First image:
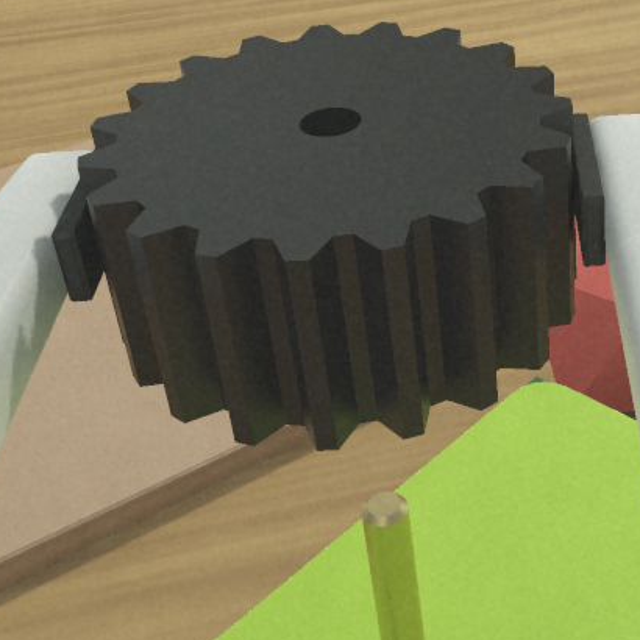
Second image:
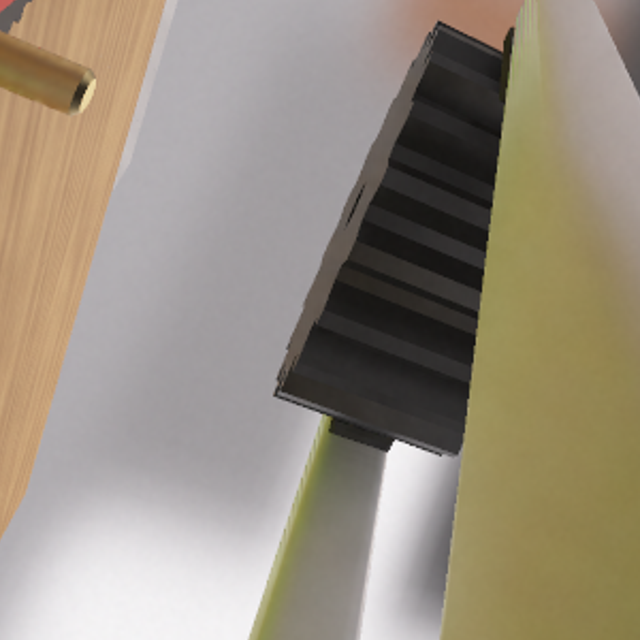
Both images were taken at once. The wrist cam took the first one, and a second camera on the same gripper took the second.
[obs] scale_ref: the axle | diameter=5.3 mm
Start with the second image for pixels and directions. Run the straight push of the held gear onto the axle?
Yes. It's lined up and straight, so guide it straight on.
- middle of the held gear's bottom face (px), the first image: (353, 293)
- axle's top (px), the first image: (384, 504)
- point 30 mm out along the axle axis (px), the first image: (353, 284)
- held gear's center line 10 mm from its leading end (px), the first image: (342, 208)
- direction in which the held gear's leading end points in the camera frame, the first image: [0.04, 0.85, 0.52]
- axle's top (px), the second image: (88, 95)
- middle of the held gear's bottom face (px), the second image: (355, 205)
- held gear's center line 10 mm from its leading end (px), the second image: (439, 240)
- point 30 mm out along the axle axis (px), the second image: (365, 210)
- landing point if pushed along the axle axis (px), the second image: (88, 94)
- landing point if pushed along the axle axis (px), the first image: (383, 504)
